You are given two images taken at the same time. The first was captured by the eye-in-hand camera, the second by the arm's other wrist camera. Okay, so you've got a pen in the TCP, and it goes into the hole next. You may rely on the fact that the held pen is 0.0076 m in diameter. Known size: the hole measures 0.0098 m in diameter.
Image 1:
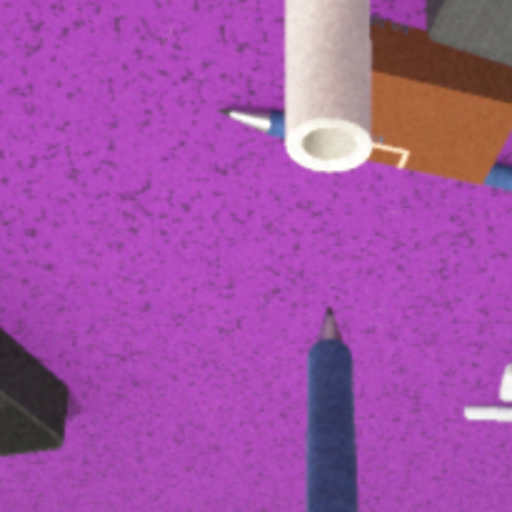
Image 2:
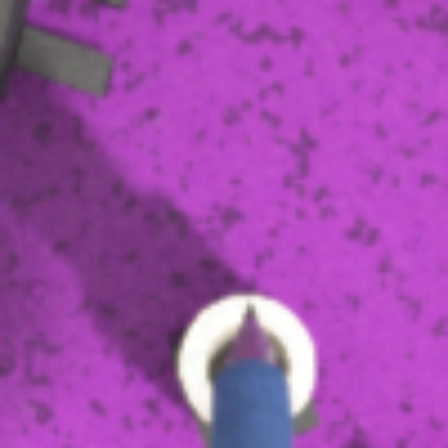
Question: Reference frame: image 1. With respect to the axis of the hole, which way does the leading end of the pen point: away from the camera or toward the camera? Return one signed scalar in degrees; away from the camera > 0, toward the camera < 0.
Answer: 34
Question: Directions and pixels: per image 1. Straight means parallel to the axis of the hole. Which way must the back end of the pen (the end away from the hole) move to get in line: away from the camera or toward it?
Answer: Away from the camera
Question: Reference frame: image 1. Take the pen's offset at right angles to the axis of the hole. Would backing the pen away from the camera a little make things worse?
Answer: Yes
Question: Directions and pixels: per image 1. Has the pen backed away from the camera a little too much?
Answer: Yes
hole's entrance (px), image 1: (329, 145)
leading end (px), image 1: (329, 308)
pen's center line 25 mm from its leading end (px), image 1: (330, 387)
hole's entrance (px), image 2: (247, 366)
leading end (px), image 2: (250, 304)
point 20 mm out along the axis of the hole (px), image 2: (248, 356)
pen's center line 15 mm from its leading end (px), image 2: (251, 386)
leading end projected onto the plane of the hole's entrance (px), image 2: (248, 324)
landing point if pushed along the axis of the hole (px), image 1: (328, 161)
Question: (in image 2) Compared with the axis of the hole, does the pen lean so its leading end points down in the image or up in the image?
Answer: up
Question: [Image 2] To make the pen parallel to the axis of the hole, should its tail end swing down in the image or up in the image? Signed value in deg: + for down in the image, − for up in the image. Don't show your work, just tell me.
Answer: -34
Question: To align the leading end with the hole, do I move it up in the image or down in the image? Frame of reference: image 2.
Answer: down
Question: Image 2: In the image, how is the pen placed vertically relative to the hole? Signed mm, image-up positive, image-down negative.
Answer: +4.5 mm
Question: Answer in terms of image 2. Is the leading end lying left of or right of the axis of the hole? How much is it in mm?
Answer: 0.2 mm right
